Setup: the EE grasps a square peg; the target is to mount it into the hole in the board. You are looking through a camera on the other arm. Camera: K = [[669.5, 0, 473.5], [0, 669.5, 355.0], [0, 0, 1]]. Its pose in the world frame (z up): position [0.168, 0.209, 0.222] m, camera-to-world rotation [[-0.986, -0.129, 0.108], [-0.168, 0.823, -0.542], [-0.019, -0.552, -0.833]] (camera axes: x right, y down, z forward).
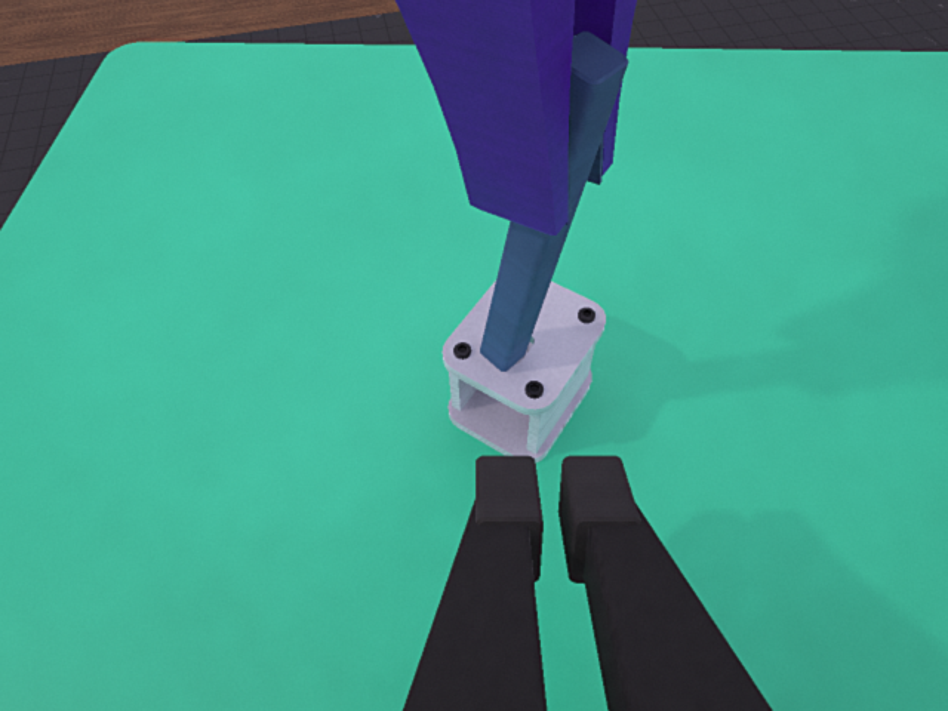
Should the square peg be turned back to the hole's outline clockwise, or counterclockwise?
counterclockwise
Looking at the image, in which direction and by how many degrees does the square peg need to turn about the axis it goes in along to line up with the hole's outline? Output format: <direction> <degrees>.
counterclockwise 9.9
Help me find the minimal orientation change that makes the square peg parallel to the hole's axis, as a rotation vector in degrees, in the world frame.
[2, 8, 0]
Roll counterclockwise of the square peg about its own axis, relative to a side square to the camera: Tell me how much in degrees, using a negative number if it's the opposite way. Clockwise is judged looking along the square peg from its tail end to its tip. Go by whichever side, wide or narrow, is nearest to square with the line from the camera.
-28.1
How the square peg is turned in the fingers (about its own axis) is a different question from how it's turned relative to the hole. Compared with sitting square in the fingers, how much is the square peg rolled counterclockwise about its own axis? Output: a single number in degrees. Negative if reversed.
-10.2
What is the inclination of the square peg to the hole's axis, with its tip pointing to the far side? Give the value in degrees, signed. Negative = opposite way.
3.0
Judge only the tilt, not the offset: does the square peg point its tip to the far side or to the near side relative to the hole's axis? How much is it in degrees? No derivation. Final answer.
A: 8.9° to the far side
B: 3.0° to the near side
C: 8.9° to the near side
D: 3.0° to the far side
D
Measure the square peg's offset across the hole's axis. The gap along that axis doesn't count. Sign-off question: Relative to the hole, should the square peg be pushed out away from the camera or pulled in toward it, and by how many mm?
Out away from the camera, 3.6 mm
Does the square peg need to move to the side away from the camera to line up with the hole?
Yes
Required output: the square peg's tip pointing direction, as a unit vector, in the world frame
[0.14, -0.04, -0.99]
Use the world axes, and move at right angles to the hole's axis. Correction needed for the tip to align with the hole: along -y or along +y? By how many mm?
-y, 3.8 mm
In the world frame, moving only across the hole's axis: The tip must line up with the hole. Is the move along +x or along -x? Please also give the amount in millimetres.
-x, 1.4 mm
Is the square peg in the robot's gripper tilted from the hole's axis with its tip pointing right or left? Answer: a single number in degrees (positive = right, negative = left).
-7.7
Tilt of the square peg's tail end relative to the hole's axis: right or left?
Right
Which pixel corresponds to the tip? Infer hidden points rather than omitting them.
[502, 352]
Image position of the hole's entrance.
[510, 343]
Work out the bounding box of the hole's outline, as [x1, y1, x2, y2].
[481, 321, 537, 367]
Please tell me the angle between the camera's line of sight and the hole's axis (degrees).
34.6°
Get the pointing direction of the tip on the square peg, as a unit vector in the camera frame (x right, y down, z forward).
[-0.11, 0.50, 0.86]
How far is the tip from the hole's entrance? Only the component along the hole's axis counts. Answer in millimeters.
1.3 mm
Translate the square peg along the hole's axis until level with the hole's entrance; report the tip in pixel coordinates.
[502, 355]
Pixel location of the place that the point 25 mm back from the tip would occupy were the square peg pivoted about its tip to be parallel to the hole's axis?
[504, 289]
